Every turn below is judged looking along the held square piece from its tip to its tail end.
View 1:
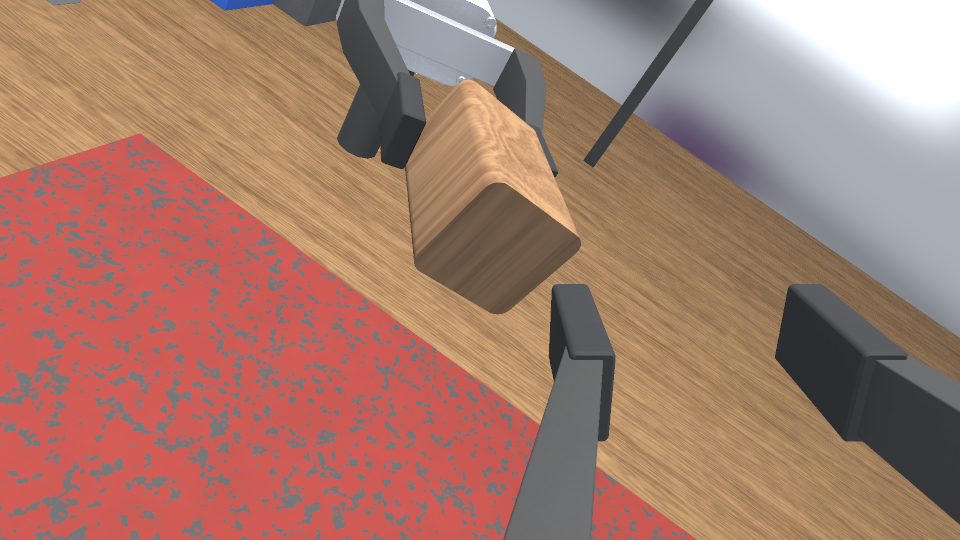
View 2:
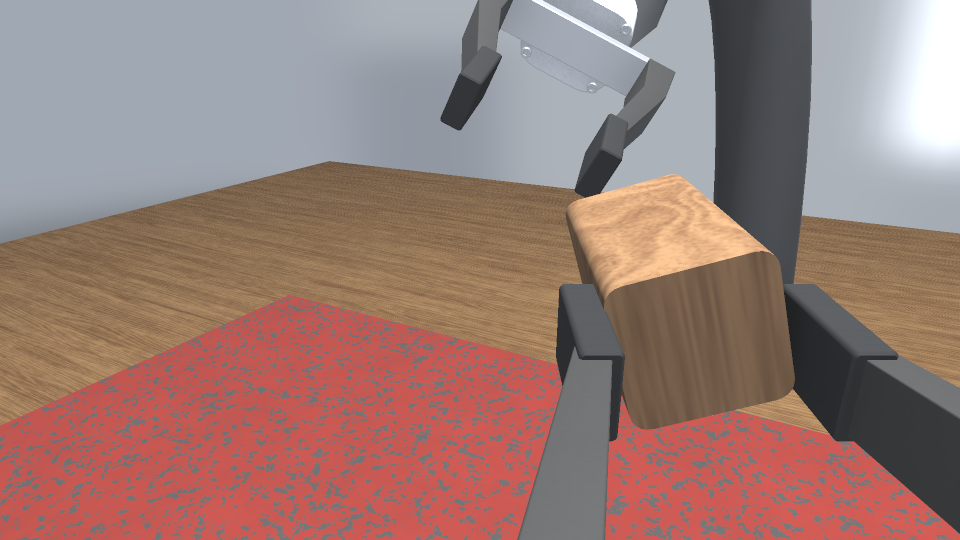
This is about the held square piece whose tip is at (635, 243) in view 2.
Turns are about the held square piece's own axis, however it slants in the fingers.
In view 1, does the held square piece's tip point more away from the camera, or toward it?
Toward

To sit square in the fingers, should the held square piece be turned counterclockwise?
Yes

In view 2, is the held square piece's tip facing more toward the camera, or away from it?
Away
